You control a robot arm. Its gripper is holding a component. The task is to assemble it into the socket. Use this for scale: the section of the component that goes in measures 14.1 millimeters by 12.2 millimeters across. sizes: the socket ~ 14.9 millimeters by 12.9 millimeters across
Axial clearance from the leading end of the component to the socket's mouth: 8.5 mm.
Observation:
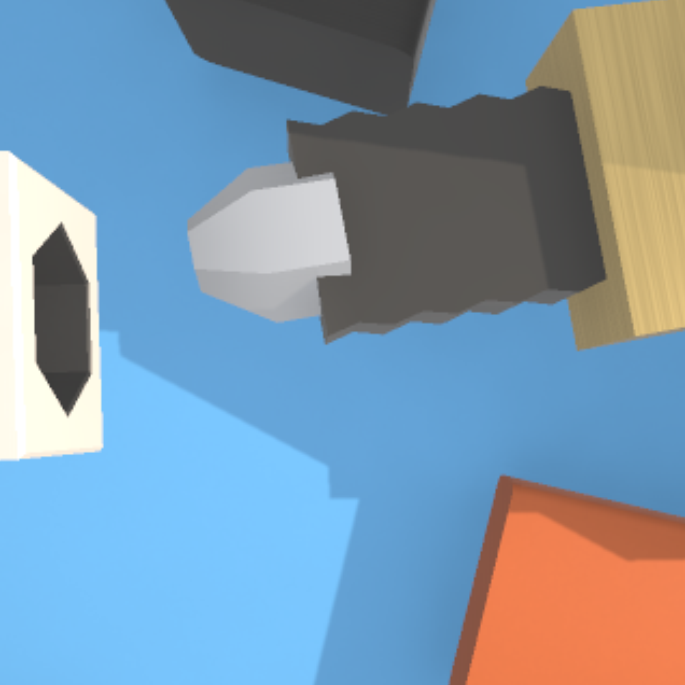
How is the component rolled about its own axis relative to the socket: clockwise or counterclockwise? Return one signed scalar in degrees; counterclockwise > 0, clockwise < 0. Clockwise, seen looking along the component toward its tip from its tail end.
1
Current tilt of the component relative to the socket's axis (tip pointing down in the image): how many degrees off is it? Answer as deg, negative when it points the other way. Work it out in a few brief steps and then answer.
Tip at (194, 256)
30 mm back along its center line: (518, 205)
If it were straight, that would be at (529, 246)
The difference has a component of 43.5 px up in the image
At about 10.88 px/mm, that's 43.5 / 10.88 = 4.0 mm
Its tail end leans asin(4.0 / 30) = 8° that way, so its tip points down in the image
=> 8
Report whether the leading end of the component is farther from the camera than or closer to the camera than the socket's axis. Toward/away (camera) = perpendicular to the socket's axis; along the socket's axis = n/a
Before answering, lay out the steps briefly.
Tip at (194, 256), socket at (64, 319)
Gap along the axis ≈ 8.5 mm
Pushed straight in, it lands at (95, 258)
Its miss has a component of 35.2 px farther from the camera
Scale that way ≈ 3.65 px/mm
Offset = 35.2 / 3.65 = 9.6 mm
=> farther
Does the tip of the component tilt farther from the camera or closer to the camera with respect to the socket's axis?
closer
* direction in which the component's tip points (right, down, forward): [-0.97, 0.19, -0.19]
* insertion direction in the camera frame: [-0.99, 0.04, -0.10]
